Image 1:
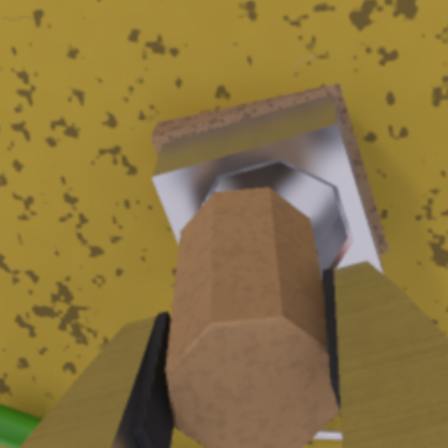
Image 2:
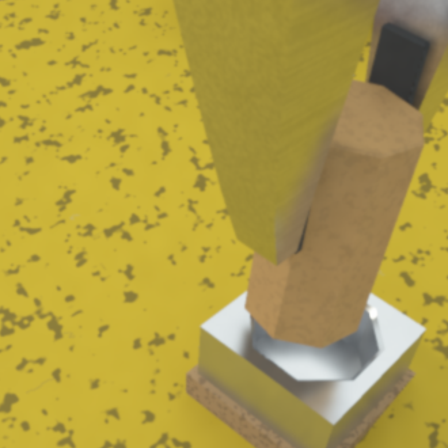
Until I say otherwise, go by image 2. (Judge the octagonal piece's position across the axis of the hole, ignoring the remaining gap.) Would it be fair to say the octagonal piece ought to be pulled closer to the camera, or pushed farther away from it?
pushed
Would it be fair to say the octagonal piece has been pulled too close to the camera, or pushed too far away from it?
pulled
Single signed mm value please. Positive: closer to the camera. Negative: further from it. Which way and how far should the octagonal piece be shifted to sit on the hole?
-2
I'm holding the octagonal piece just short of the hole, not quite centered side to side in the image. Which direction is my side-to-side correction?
Rightward.
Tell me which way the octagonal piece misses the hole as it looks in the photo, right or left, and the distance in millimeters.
Left, 4 millimeters
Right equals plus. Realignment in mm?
4 mm
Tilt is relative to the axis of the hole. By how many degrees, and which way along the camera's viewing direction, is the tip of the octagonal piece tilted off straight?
3° toward the camera
